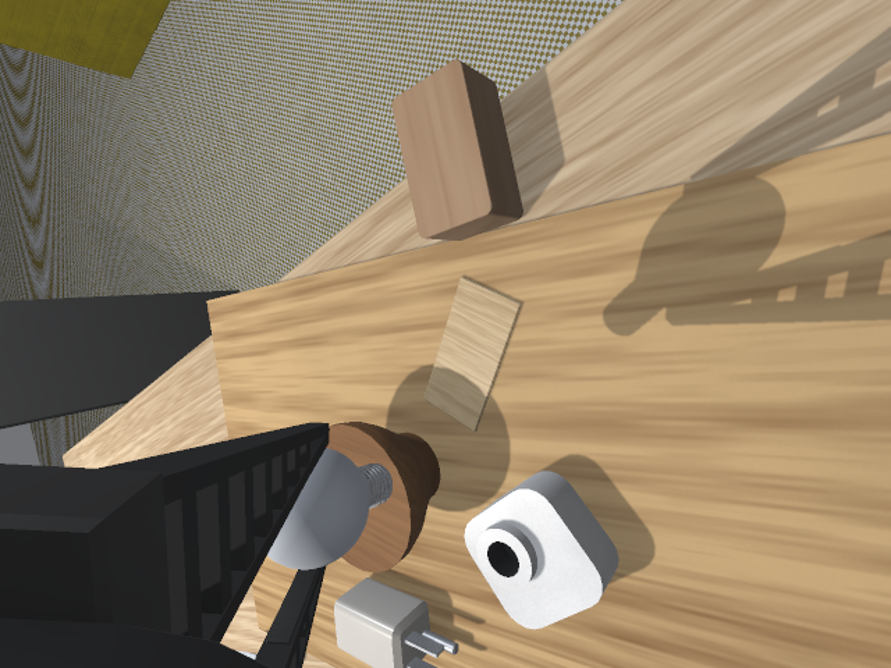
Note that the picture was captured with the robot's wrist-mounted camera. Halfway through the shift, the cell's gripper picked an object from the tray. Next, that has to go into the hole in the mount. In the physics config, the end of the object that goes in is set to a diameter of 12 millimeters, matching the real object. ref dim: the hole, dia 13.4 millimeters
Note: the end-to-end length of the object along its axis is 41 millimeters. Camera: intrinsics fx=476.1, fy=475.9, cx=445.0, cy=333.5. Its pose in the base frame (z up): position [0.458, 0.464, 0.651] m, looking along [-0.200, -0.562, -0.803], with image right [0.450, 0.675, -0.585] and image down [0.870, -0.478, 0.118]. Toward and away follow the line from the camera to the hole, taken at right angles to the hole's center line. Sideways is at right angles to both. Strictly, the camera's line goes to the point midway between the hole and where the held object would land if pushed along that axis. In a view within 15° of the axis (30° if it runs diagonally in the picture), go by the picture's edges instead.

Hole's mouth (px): (502, 559)
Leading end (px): (376, 483)
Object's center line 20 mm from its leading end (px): (332, 498)
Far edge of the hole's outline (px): (491, 566)
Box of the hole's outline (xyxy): [487, 541, 519, 577]
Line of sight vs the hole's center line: 42.7 degrees
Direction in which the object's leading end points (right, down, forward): [0.43, 0.09, 0.90]
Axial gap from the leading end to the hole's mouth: 50.0 mm
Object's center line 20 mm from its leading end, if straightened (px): (321, 512)
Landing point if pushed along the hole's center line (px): (469, 434)

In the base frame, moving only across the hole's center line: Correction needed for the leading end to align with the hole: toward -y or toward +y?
-y

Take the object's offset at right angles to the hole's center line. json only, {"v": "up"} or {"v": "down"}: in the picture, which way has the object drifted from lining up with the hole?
{"v": "up"}

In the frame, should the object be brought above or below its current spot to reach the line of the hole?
Below

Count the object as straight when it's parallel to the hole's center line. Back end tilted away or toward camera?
toward

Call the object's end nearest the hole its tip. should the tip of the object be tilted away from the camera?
no

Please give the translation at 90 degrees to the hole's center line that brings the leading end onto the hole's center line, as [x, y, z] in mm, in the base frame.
[45.9, -12.6, 0.0]

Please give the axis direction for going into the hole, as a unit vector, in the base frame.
[0.00, 0.00, -1.00]

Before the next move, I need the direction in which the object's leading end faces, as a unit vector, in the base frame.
[0.09, -0.26, -0.96]

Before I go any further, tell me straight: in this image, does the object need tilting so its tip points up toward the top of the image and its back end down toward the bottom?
Yes

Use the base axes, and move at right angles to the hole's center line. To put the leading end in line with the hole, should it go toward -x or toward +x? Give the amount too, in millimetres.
45.9 mm +x
